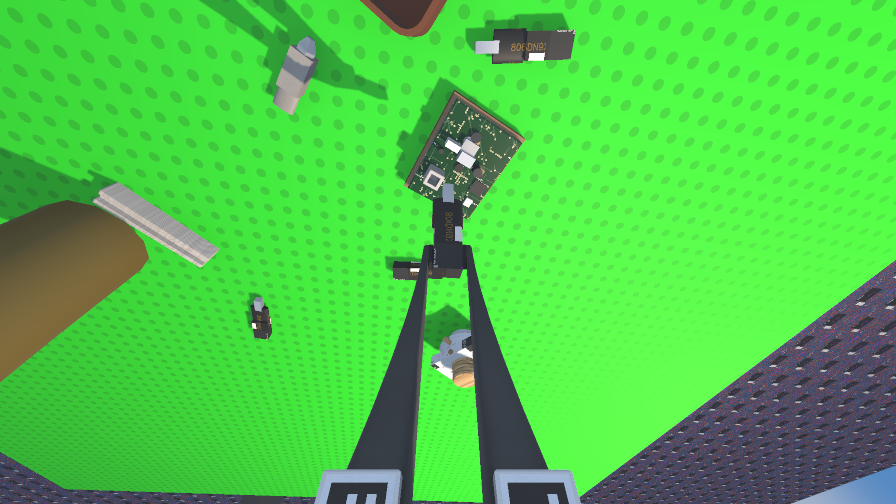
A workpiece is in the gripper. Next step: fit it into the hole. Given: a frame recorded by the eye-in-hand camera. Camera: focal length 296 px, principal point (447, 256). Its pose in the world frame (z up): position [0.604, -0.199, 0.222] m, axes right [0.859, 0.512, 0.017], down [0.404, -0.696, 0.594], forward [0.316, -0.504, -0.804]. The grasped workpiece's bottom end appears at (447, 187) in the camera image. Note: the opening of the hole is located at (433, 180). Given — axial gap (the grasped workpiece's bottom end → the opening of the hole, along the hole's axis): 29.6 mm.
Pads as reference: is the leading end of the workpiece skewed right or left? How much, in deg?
0 degrees
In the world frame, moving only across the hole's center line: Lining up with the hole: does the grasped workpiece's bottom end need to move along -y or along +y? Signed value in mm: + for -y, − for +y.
11.5
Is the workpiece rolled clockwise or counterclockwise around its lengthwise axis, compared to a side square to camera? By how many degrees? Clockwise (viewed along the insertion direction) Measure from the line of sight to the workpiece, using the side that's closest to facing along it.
Can't tell exactly from this view: somewhere between 28 degrees clockwise and 0 degrees. I'd look again from closer, or from another side.
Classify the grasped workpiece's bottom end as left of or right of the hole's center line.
right
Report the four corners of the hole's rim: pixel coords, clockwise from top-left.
(431, 173), (440, 178), (435, 187), (426, 182)
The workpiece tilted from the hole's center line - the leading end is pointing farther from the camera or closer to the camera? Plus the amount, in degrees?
23 degrees closer
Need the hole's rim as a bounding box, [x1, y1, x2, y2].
[426, 173, 440, 187]
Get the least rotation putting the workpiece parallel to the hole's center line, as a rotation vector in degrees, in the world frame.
[-21, -11, 0]
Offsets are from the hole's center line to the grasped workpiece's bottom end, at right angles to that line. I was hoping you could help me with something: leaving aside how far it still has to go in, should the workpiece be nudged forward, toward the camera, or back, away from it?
back
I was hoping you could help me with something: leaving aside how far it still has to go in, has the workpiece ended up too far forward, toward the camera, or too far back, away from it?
forward
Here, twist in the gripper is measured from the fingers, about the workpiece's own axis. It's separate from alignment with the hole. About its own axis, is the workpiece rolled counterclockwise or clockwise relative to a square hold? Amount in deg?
Unclear from this view: somewhere between 15 degrees clockwise and 13 degrees counterclockwise. I'd look again from closer, or from another side.
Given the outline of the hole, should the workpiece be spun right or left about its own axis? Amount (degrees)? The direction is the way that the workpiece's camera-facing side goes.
Hard to tell from this view: probably between 16 degrees right and 44 degrees right. A closer look or another angle would help.
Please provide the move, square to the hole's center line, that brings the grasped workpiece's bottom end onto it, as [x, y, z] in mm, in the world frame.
[-3.9, -11.5, 0.0]
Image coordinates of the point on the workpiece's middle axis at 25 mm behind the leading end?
(447, 221)
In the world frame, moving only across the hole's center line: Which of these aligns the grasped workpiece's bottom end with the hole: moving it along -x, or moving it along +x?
-x
